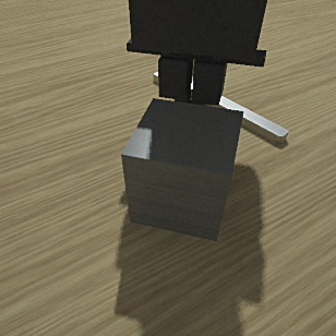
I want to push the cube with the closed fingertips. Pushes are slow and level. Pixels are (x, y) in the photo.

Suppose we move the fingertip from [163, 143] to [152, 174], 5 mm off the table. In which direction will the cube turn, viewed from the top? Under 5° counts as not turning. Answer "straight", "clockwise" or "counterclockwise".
counterclockwise
